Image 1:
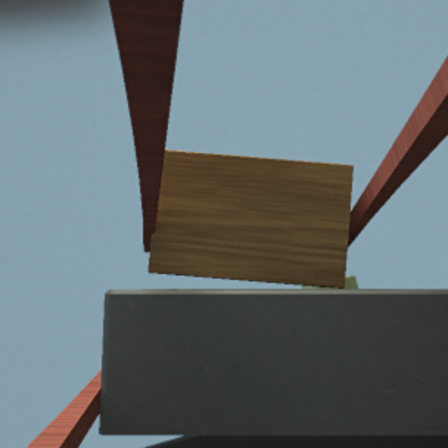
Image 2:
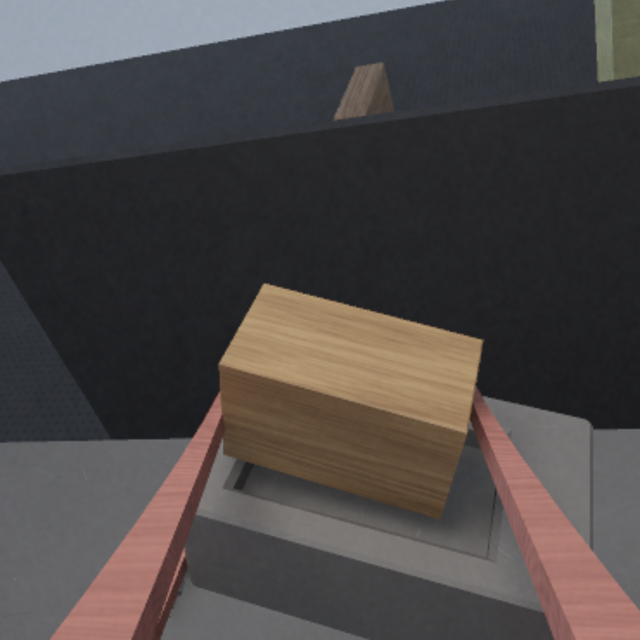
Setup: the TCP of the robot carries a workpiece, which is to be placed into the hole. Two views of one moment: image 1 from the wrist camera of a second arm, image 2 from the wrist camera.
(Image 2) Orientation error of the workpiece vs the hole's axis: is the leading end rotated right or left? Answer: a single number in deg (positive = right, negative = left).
-4
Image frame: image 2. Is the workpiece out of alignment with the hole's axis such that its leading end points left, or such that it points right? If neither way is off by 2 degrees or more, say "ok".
Left
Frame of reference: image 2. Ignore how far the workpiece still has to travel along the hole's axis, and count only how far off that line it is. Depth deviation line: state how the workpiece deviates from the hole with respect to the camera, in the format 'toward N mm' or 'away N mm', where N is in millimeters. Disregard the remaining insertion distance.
away 1.9 mm
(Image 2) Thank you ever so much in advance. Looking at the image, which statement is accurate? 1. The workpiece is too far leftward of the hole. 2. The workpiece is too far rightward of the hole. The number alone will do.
1
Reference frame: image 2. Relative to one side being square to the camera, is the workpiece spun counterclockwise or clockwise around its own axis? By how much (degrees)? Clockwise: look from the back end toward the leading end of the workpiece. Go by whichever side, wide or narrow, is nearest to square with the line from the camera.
9 degrees clockwise
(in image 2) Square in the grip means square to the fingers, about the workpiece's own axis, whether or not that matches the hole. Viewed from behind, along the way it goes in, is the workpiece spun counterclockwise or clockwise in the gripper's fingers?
clockwise
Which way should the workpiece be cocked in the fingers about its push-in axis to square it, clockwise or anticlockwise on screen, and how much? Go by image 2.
anticlockwise, 16°
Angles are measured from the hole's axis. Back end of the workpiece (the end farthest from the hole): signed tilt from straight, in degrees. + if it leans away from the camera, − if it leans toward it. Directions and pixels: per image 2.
-4°
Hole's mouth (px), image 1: (276, 289)
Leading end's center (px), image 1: (249, 279)
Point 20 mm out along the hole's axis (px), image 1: (276, 216)
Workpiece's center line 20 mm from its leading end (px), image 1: (255, 206)
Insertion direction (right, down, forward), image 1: [0.00, 0.99, -0.13]
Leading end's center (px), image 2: (344, 441)
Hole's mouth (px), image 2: (374, 457)
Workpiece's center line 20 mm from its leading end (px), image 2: (351, 387)
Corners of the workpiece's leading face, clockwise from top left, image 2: (263, 374), (456, 428), (439, 520), (223, 455)
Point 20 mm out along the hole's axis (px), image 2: (378, 398)
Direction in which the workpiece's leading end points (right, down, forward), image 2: [-0.09, 0.78, 0.62]
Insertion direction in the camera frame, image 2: [-0.03, 0.82, 0.57]
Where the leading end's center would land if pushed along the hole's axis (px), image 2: (344, 448)
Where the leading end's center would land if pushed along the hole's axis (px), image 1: (249, 289)
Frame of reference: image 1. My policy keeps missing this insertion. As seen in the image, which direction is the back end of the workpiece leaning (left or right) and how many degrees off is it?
Right, 4 degrees
